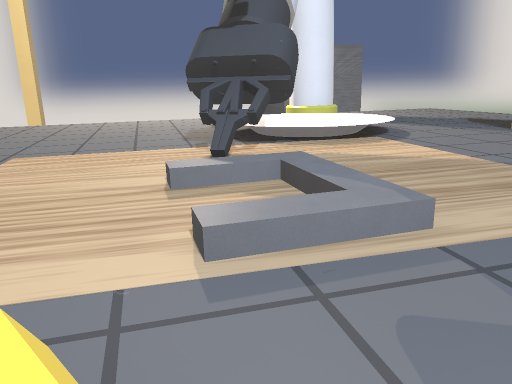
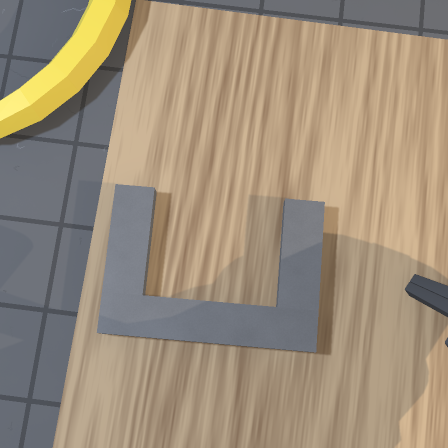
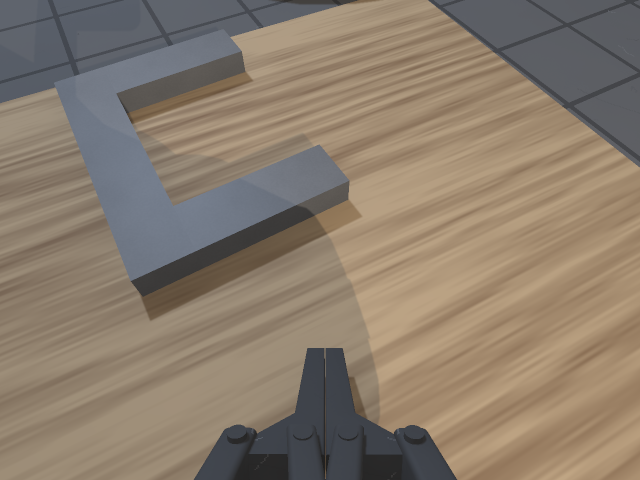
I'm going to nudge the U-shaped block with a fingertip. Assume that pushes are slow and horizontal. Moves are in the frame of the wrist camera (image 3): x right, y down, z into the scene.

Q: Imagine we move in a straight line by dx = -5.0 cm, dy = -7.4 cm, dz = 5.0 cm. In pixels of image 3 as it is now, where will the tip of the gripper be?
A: (210, 160)

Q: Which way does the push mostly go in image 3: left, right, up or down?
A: up

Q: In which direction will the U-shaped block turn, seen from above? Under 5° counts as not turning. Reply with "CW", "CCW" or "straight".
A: CCW
